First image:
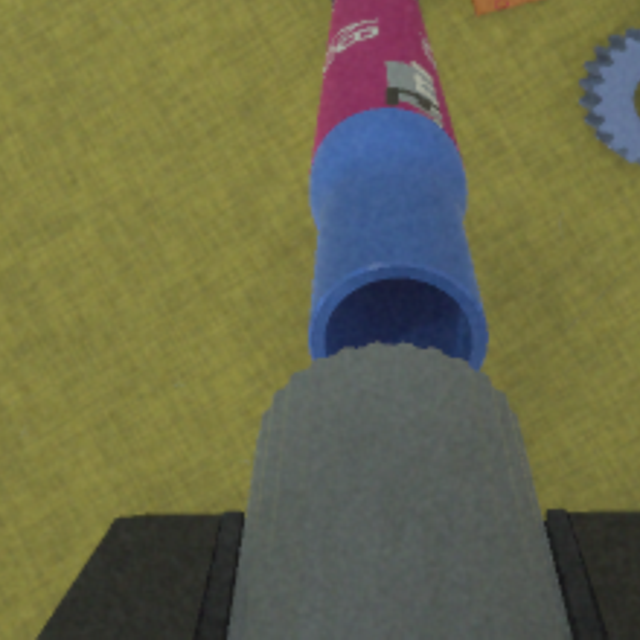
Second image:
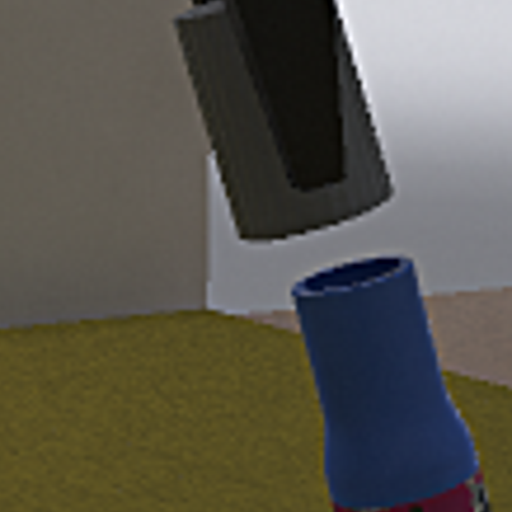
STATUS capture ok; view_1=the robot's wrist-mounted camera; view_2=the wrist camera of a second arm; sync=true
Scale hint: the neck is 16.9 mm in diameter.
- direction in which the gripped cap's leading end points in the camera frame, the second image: [0.29, 0.96, 0.04]
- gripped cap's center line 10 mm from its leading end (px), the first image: (395, 589)
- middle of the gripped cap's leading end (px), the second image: (316, 214)
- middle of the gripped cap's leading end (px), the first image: (389, 450)
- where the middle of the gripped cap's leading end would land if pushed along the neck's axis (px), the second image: (332, 277)

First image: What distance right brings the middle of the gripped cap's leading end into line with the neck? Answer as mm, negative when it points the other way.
1.3

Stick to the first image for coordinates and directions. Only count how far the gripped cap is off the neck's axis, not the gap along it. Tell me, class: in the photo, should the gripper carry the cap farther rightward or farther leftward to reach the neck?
It should carry it farther rightward.
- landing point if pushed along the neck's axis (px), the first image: (385, 365)
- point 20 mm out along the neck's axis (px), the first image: (413, 574)
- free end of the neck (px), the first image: (398, 342)

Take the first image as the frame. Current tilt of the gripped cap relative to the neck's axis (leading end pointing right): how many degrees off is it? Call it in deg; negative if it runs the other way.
-0.2
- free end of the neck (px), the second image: (351, 274)

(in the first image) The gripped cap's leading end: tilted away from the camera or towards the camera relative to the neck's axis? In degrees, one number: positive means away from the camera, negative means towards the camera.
-2.5

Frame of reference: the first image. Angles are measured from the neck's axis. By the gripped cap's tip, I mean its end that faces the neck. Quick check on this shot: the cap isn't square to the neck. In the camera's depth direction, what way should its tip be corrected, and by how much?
Away from the camera, 2.5°
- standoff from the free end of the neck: 8.8 mm

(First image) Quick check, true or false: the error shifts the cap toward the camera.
False

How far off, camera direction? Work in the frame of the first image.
2.5 mm too far from the camera.
